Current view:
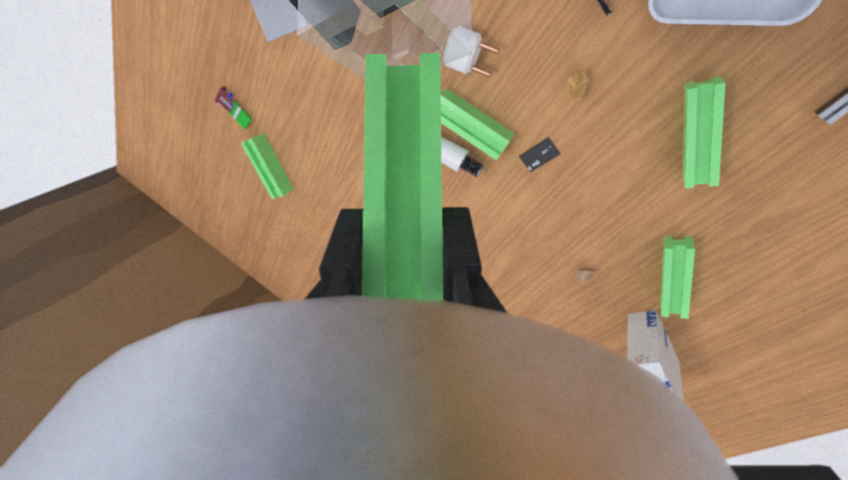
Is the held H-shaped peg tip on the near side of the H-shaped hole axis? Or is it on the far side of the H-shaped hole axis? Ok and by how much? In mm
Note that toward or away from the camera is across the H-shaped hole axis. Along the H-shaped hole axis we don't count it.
1 mm to the near side

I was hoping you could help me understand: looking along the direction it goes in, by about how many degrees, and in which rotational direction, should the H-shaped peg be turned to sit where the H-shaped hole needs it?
34° counterclockwise

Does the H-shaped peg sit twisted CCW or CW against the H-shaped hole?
It sits twisted 34° CW.

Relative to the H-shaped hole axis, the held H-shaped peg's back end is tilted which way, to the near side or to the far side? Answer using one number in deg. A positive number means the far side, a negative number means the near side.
0

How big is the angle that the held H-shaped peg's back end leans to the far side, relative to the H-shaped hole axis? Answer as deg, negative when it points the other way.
0

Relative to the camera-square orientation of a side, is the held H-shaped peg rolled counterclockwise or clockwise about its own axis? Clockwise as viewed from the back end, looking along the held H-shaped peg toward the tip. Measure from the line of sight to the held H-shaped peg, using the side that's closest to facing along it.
counterclockwise

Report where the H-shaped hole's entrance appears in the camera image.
(388, 45)

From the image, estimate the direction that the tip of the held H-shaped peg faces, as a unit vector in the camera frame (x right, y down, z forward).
[0.00, -0.99, 0.13]

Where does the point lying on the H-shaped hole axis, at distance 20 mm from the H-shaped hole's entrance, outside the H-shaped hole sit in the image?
(388, 105)

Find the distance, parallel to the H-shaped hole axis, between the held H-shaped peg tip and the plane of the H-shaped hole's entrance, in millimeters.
10 mm

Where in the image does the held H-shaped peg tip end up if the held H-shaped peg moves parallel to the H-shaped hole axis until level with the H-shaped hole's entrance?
(404, 44)

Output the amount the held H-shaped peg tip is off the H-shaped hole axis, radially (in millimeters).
5
